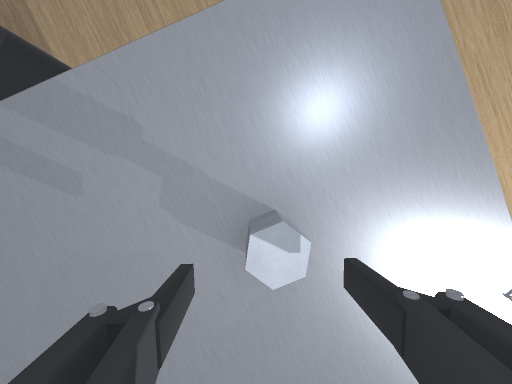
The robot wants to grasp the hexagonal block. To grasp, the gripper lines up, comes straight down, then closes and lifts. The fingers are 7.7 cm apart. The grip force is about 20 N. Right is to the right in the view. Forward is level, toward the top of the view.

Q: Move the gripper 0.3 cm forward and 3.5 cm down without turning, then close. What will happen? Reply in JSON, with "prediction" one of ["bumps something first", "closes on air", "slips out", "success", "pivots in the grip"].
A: {"prediction": "success"}

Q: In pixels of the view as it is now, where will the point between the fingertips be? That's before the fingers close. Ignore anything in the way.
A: [265, 245]
